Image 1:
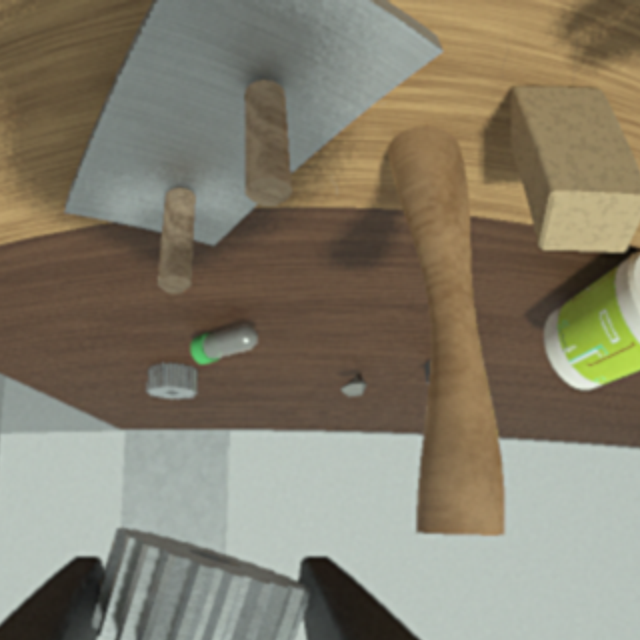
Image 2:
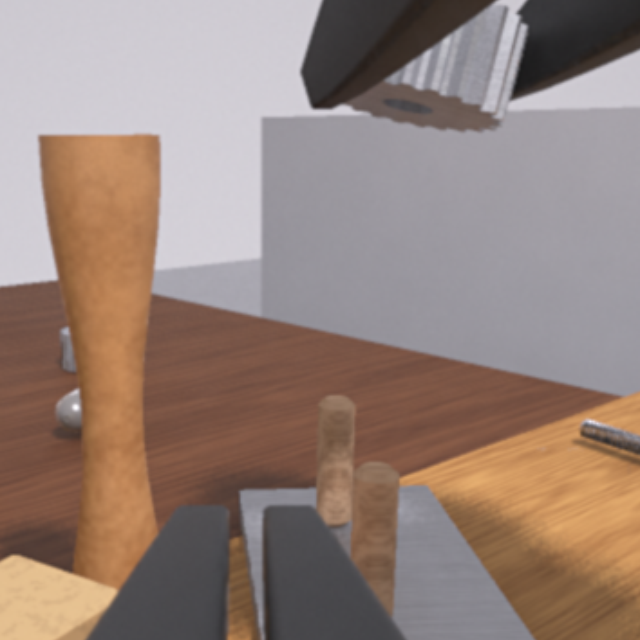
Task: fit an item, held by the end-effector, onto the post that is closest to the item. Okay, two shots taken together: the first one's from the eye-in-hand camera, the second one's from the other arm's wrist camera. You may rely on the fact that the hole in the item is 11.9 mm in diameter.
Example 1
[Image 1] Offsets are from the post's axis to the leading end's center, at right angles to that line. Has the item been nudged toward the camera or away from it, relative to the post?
Away from it
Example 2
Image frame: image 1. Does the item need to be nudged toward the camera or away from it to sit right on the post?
Toward it
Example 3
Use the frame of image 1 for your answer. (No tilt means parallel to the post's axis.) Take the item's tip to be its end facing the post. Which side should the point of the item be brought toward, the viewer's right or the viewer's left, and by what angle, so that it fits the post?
The viewer's left, 15.2°
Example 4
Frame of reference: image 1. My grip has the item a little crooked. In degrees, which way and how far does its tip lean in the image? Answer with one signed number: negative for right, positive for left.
-15.2°
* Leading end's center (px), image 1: x=214, y=558
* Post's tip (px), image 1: x=268, y=198
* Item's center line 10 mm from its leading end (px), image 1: x=200, y=602
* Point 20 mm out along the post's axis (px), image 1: x=269, y=269
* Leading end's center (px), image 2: x=407, y=106
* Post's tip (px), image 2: x=376, y=467
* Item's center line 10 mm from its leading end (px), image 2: x=418, y=61
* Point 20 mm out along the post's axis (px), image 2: x=379, y=386
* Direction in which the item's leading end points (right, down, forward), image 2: [-0.22, 0.97, 0.13]
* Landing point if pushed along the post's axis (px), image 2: x=392, y=452
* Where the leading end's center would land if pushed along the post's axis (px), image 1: x=225, y=210
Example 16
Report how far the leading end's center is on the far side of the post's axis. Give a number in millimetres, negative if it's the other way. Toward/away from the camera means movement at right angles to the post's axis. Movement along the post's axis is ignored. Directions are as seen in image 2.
11.1
